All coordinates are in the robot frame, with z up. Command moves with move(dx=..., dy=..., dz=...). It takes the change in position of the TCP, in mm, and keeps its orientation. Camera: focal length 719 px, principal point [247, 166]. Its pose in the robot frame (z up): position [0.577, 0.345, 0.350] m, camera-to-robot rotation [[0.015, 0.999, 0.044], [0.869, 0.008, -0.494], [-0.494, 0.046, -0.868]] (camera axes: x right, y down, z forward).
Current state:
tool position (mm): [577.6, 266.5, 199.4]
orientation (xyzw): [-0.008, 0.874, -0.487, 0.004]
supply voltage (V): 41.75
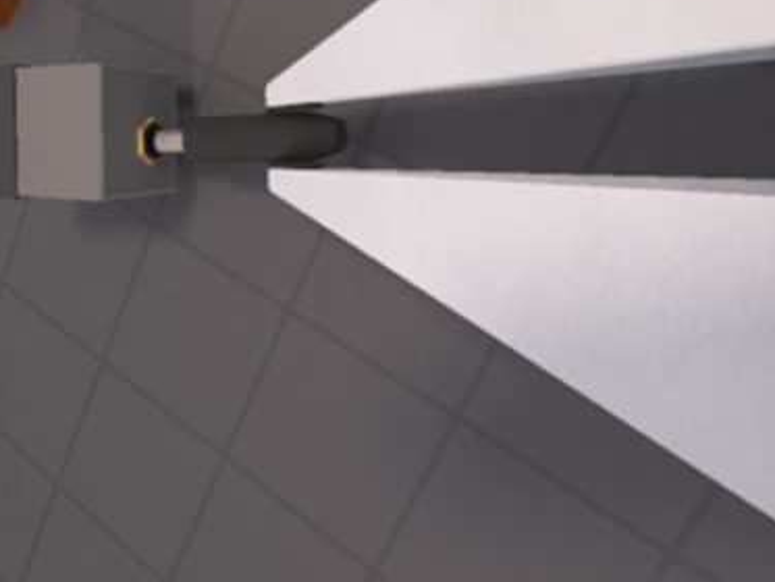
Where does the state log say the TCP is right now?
[577.6, 266.5, 199.4]

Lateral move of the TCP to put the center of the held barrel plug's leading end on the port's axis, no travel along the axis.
move(dx=-0.1, dy=0.0, dz=-1.2)
